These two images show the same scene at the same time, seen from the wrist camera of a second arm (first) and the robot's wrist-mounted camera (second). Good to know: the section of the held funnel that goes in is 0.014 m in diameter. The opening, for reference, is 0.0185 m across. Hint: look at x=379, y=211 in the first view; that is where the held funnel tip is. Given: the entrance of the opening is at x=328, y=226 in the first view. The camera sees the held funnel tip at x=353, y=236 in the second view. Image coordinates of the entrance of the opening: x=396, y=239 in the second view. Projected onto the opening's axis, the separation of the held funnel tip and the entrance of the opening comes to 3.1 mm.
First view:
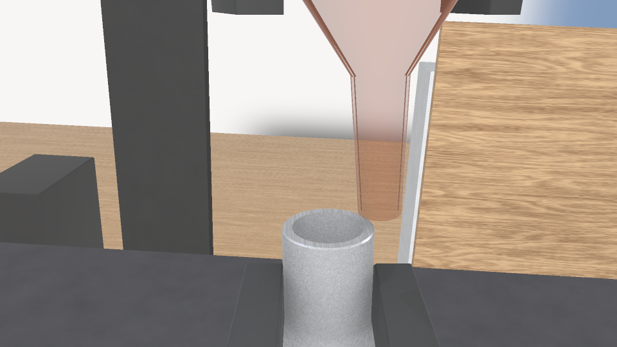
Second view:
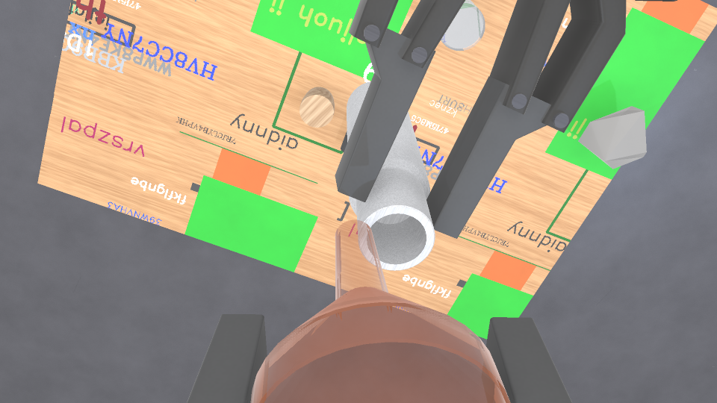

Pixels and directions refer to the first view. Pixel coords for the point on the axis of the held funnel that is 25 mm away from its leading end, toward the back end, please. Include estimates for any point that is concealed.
x=380, y=118
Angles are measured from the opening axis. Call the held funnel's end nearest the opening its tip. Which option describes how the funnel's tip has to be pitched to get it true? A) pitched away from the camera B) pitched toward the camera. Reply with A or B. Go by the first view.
B
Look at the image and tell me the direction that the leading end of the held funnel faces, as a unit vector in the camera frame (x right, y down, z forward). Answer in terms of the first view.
[0.05, 0.93, 0.37]
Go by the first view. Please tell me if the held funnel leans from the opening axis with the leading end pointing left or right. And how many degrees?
2° right
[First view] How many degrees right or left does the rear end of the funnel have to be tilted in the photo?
2° right.
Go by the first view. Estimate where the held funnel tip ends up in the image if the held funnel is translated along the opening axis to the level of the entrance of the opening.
x=379, y=222
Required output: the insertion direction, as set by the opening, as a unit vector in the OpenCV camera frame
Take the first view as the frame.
[0.01, 0.94, 0.34]
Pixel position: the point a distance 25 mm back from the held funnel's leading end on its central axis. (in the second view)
x=360, y=284
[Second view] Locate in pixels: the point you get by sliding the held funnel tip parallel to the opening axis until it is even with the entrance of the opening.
x=353, y=230
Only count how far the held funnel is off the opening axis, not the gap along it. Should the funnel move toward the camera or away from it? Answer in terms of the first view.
toward
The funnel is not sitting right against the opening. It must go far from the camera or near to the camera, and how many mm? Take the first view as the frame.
Near to the camera, by 3.7 mm.
